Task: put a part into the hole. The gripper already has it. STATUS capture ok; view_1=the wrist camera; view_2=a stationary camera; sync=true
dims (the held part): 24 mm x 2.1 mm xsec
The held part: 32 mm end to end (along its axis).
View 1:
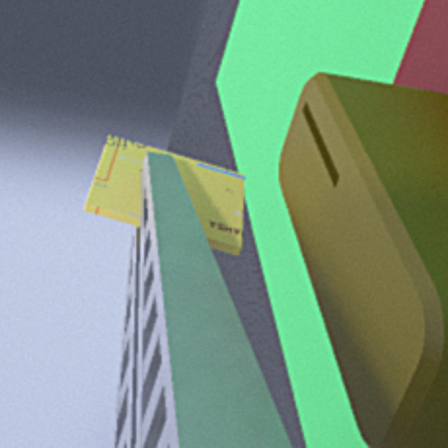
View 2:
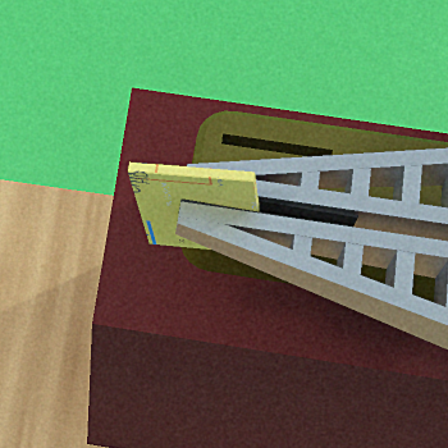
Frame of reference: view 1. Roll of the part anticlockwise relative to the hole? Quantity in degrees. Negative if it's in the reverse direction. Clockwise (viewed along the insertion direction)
-1.1

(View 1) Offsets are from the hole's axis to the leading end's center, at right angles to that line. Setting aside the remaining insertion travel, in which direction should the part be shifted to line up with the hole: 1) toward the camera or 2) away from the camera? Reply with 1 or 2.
1

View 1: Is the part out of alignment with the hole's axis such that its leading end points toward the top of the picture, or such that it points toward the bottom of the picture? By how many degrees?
8.1° down

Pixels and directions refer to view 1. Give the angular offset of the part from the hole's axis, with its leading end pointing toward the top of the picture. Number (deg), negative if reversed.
-8.1

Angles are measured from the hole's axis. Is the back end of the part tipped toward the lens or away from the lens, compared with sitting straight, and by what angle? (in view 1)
Away from the lens, 7.7°

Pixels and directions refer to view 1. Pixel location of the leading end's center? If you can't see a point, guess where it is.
(242, 212)

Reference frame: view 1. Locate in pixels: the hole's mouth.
(319, 141)

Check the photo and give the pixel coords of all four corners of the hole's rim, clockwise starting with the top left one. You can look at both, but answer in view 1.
(305, 100), (339, 176), (335, 189), (302, 111)

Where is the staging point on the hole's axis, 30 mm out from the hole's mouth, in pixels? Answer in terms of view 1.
(161, 117)

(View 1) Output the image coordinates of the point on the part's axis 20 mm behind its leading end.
(151, 186)

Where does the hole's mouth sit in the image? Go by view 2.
(277, 146)

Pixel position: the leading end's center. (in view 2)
(206, 245)

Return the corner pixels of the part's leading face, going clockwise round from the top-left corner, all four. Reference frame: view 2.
(151, 235), (264, 245), (263, 255), (149, 244)

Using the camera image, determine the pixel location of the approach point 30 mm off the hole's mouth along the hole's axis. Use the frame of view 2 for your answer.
(298, 80)

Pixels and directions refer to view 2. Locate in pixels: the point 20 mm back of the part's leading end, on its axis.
(196, 200)

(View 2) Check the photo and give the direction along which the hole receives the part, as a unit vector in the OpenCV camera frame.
[0.01, 0.44, 0.90]

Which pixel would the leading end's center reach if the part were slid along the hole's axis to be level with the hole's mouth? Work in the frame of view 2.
(204, 254)

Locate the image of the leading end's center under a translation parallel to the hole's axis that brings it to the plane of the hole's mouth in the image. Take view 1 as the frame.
(265, 215)
